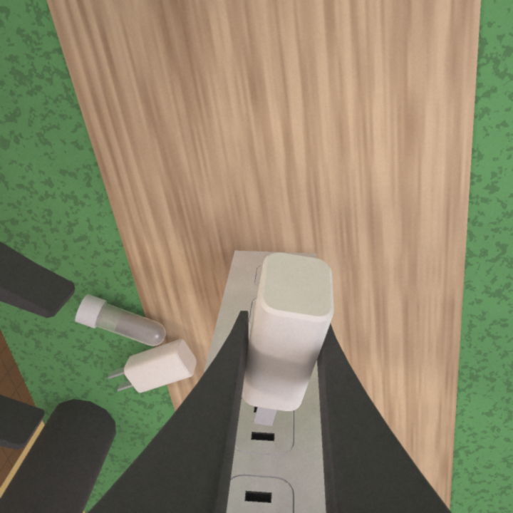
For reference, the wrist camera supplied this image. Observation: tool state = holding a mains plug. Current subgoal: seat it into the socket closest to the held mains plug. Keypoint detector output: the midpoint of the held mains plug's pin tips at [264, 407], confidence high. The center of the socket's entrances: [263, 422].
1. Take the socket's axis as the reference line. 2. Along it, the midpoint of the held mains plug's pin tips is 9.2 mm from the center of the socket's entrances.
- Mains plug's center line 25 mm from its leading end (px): [275, 365]
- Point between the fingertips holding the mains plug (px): [282, 329]
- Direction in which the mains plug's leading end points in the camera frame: [-0.13, 0.75, 0.65]
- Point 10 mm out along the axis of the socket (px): [264, 402]
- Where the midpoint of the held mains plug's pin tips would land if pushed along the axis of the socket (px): [264, 425]

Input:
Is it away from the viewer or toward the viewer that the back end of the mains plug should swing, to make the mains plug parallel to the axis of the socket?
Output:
Away

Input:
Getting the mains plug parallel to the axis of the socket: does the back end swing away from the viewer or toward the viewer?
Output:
Away

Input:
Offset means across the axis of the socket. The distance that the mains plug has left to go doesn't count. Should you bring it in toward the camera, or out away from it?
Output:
Out away from it

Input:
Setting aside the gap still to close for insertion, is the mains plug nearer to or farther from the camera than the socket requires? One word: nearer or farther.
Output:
nearer

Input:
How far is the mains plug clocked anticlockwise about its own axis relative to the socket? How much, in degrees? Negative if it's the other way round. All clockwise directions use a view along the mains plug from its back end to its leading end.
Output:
0

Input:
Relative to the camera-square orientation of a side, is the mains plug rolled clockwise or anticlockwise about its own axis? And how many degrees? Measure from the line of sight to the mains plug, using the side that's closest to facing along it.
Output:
Anticlockwise, 9 degrees
